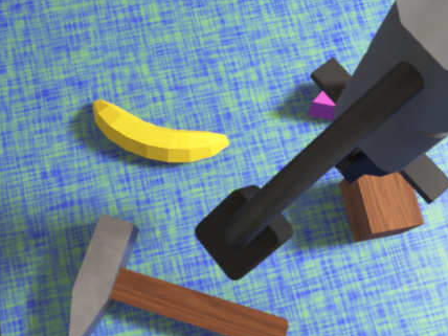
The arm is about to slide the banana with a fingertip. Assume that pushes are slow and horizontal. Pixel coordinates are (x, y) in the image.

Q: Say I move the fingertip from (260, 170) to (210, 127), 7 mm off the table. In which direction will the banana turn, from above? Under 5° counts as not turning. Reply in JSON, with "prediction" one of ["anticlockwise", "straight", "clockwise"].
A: {"prediction": "anticlockwise"}
